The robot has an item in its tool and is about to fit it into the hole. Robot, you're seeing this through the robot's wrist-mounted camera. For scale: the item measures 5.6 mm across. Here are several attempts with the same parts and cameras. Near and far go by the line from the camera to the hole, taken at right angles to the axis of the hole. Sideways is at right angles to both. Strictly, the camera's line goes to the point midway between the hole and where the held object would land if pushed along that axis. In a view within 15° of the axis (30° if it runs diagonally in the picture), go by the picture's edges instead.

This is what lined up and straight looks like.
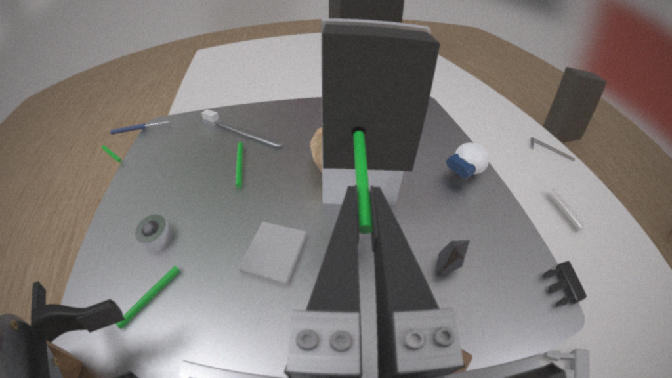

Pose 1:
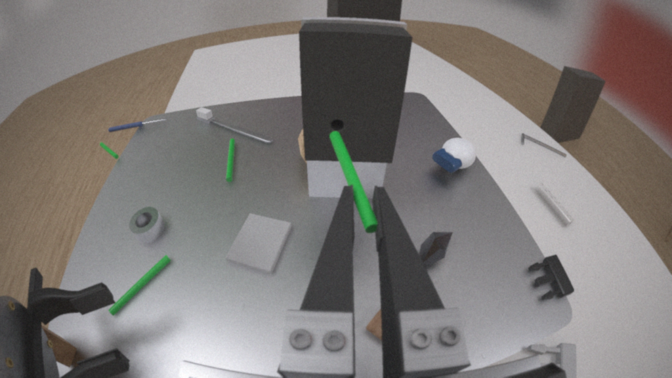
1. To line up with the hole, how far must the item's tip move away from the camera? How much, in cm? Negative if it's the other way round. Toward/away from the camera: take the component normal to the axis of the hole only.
0.1

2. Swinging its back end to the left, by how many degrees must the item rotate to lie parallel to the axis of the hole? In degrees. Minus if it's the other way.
14

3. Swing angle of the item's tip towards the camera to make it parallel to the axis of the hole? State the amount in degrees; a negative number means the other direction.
0
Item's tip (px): (334, 135)
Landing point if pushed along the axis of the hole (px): (335, 124)

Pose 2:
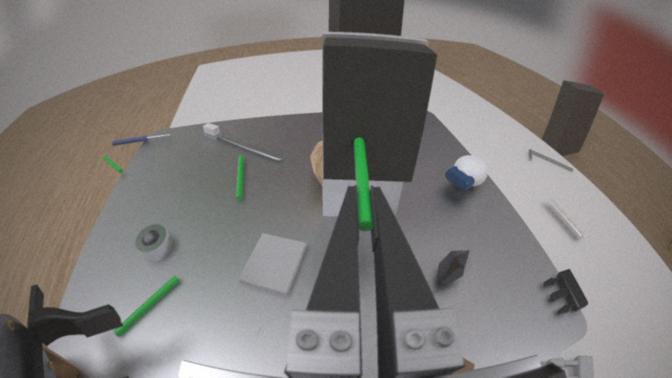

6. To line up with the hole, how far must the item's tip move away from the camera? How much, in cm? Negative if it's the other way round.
0.2

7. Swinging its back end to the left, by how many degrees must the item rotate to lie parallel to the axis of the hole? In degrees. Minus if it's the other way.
0

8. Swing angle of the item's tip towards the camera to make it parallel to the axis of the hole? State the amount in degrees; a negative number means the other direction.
2
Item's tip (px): (359, 142)
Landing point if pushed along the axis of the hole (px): (358, 140)

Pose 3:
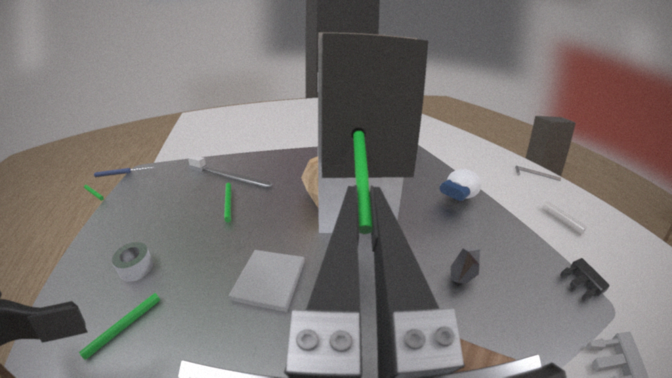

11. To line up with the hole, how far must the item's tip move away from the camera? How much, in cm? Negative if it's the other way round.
0.0

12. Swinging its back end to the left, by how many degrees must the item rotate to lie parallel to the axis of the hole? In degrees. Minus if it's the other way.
-12

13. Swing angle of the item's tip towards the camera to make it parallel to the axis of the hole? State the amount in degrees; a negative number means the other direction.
-13
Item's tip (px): (358, 135)
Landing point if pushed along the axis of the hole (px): (358, 134)

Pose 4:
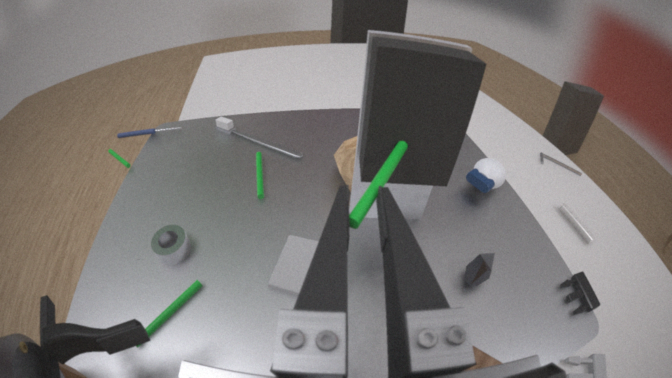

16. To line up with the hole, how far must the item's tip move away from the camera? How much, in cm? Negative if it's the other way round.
0.2

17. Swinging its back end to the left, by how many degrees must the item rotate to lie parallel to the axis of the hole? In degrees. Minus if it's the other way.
-24

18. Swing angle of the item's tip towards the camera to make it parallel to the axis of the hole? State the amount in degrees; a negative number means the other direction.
12
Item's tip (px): (402, 145)
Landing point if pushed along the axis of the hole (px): (402, 144)

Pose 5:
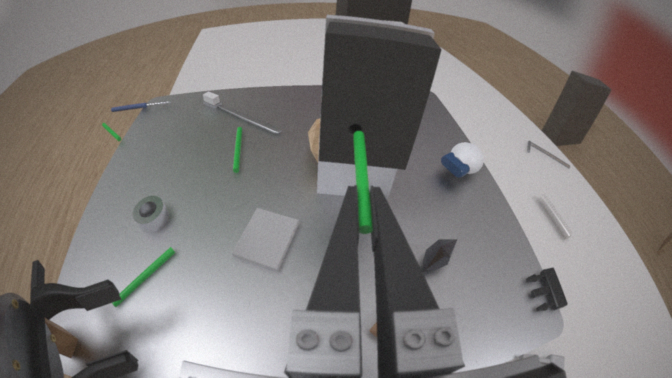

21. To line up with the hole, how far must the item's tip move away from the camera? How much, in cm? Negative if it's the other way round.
0.1

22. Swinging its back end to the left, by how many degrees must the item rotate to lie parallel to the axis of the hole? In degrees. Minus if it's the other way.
2

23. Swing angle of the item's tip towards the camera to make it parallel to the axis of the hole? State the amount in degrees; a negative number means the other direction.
3
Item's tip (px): (358, 135)
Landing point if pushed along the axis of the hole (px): (358, 128)

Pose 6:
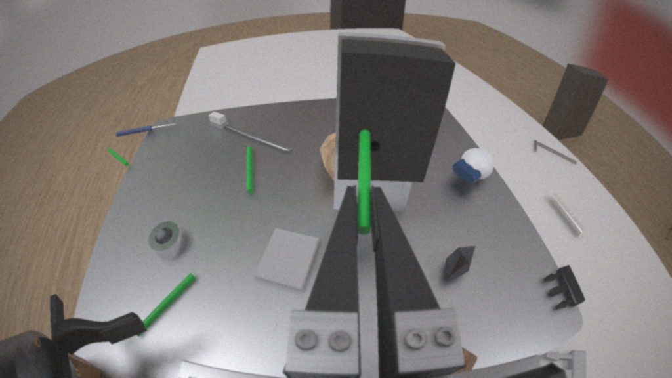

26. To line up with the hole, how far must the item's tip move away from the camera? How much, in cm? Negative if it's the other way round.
1.0

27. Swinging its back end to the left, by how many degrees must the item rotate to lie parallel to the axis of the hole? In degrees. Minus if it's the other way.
-3

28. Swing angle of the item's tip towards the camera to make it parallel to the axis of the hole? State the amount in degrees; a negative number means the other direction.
1
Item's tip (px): (364, 134)
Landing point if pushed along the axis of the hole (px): (364, 133)
